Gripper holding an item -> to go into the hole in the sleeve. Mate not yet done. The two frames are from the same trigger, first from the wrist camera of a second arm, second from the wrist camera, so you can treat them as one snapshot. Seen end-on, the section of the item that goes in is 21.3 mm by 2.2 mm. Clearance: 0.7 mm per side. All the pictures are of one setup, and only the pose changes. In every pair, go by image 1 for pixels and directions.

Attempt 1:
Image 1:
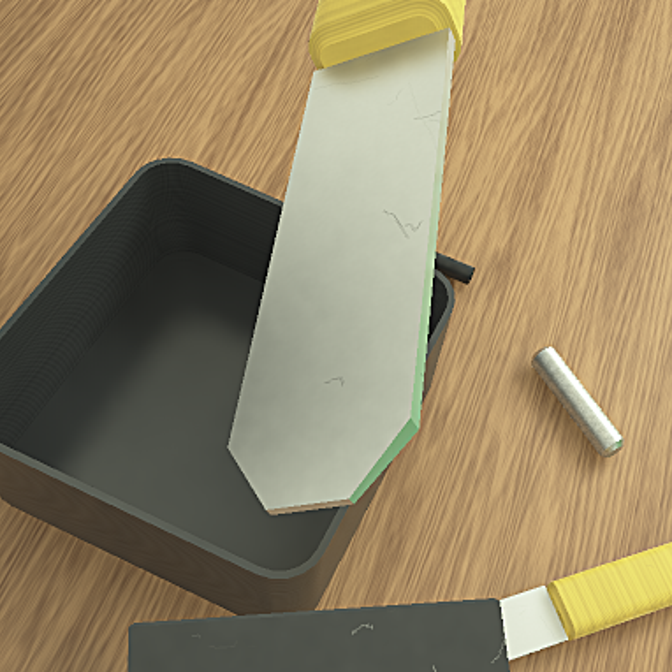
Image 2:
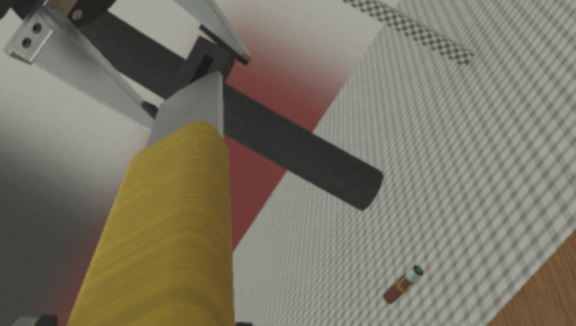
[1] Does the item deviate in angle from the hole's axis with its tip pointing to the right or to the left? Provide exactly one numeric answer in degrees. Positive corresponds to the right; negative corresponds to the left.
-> -11
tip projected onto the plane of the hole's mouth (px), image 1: (316, 624)

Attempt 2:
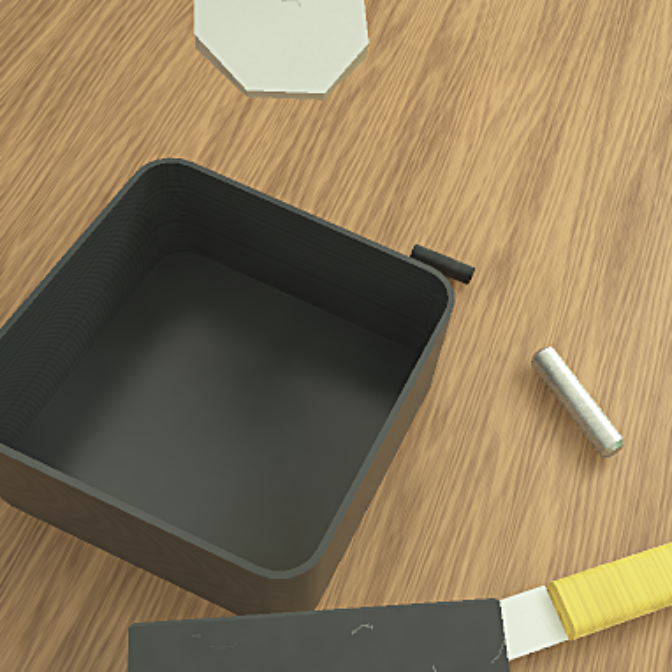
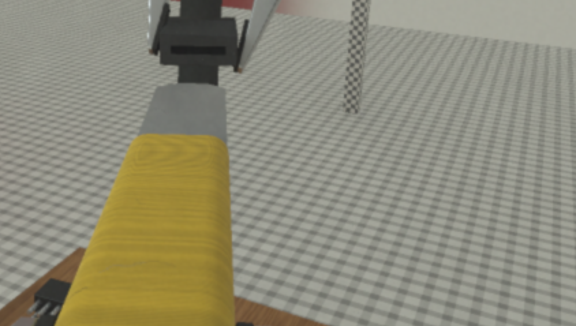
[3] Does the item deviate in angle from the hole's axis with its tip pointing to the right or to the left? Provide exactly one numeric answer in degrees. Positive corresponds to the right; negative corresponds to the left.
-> 0
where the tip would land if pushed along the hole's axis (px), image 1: (316, 624)

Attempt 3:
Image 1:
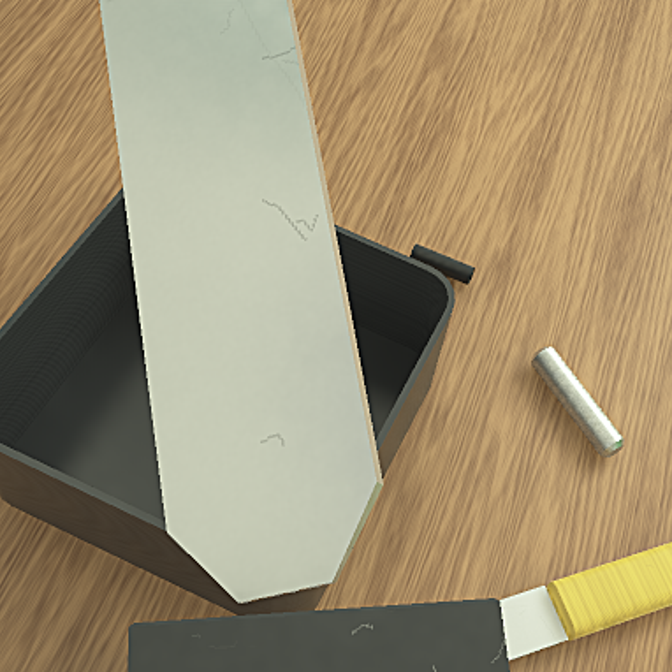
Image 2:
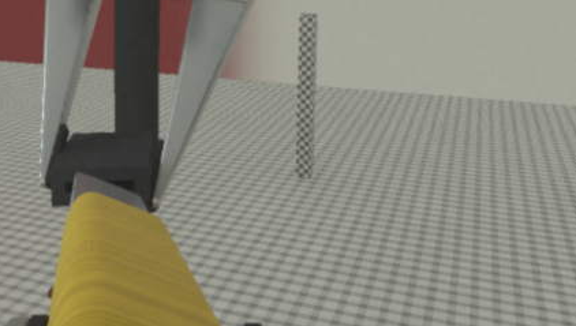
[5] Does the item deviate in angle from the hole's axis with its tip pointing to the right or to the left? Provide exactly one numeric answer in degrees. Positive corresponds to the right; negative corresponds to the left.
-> 6
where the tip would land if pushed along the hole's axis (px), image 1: (288, 623)
